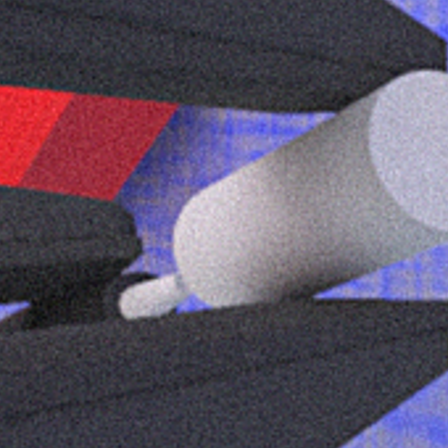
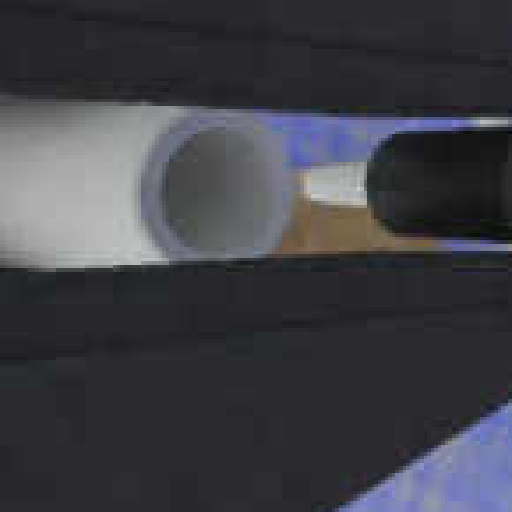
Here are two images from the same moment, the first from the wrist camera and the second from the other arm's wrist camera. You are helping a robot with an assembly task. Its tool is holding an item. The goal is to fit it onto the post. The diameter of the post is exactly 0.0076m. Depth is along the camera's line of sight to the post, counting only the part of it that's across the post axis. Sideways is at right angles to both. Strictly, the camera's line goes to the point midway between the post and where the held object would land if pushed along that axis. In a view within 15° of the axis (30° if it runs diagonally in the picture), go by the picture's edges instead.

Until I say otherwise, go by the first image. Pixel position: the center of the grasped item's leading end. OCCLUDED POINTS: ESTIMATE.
(245, 249)

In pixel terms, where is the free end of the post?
(186, 283)

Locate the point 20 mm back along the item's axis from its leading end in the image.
(367, 190)

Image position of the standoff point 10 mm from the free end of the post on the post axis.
(245, 254)

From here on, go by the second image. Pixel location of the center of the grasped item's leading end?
(220, 191)

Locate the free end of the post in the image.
(318, 184)

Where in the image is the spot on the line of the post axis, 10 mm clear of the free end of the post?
(215, 184)

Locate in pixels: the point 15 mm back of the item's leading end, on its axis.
(63, 184)

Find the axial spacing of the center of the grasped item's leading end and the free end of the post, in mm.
9.8

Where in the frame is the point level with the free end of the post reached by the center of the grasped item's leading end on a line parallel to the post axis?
(320, 191)

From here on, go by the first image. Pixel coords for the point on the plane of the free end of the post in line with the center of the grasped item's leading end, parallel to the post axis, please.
(187, 277)

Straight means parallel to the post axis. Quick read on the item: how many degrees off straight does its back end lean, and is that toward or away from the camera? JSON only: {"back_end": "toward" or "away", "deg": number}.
{"back_end": "toward", "deg": 5}

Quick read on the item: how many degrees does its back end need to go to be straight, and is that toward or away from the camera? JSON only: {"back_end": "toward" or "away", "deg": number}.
{"back_end": "away", "deg": 5}

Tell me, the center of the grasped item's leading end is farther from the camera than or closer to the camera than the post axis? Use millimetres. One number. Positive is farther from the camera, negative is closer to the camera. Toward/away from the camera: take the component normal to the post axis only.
0.4
